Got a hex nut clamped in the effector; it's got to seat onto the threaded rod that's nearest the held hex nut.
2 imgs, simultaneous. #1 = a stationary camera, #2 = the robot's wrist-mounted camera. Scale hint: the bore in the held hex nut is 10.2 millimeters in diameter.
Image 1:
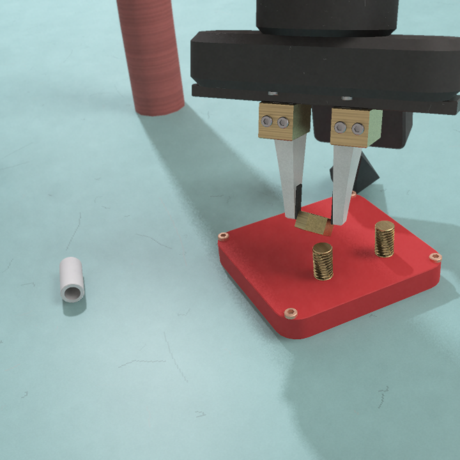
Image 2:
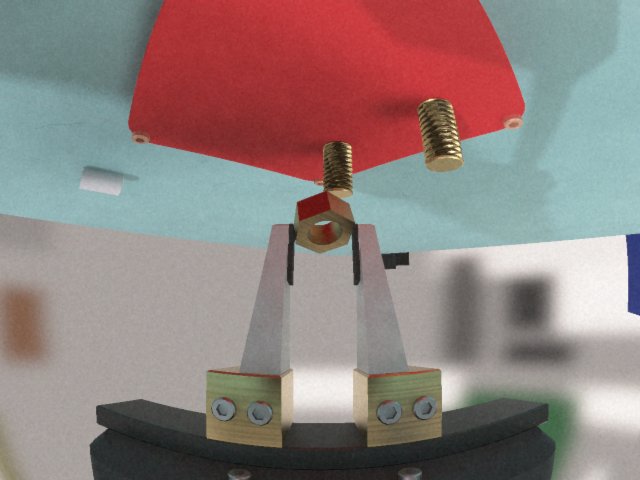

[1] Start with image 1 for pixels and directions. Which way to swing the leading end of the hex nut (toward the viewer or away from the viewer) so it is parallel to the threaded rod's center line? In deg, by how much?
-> 30 deg away
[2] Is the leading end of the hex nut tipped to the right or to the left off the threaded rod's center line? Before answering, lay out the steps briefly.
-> Leading end at [312, 231]
10 mm back along its center line: [317, 212]
If it were straight, that would be at [311, 214]
The difference has a component of 6.3 px to the right
At about 2.06 px/mm, that's 6.3 / 2.06 = 3.1 mm
Its tail end leans asin(3.1 / 10) = 18° that way, so its leading end points to the left
=> Left
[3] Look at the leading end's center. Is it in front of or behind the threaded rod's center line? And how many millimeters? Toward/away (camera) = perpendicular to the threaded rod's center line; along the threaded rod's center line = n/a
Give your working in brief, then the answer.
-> Image 1: leading end at [312, 231], threaded rod at [322, 247]
Image 2: leading end at [320, 213], threaded rod at [338, 194]
Let g be the gap along the axis, d the offset away from image 1's camera, and s the offset to the right in image 1
s ≈ -4.6 mm
In image 1 it looks 7.9 mm out along the axis: 0.83 g + 0.56 d = 7.9
In image 2 it looks 5.7 mm out along the axis: 0.96 g - 0.28 d - 0.07 s = 5.7
Solving: g = 6.8 mm, d = 4.1 mm
=> 4.1 mm behind
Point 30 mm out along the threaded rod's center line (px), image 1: [320, 194]
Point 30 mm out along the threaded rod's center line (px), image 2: [339, 289]
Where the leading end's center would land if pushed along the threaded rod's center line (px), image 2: [320, 192]
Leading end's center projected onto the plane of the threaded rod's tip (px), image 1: [312, 243]
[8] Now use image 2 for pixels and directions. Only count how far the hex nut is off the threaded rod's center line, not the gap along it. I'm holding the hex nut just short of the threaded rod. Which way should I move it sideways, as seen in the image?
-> Right.
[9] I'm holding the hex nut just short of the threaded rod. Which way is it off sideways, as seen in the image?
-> Left.
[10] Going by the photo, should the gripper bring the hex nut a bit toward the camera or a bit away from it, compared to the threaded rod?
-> A bit away from the camera, 2.5 mm.
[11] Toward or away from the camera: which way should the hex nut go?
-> Away from the camera
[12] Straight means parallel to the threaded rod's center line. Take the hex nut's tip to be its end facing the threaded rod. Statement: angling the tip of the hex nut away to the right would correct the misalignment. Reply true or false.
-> true
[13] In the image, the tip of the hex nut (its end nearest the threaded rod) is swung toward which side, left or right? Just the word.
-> left
